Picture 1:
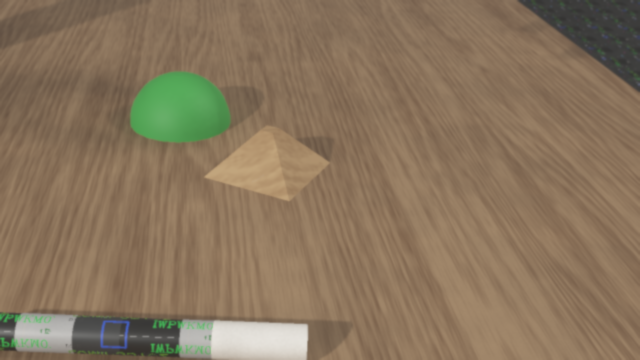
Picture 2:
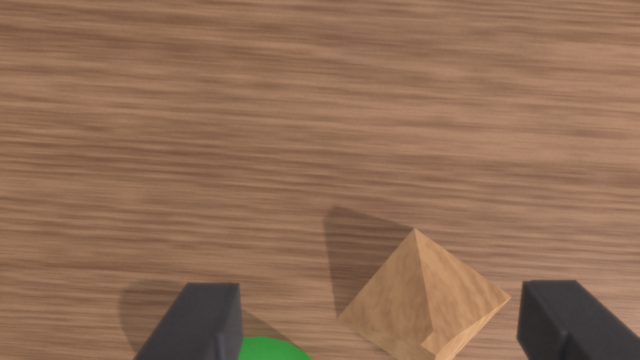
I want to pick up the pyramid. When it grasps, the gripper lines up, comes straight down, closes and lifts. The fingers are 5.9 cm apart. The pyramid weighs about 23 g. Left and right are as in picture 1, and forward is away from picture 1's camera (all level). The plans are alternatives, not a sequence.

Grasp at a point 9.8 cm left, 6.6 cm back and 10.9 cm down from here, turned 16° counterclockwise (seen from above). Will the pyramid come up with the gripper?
No.

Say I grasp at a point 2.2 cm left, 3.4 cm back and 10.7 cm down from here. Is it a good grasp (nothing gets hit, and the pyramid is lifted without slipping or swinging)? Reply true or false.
false

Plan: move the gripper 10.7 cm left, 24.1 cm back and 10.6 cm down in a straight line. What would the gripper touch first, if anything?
Nothing

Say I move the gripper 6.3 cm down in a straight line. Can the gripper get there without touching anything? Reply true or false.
true
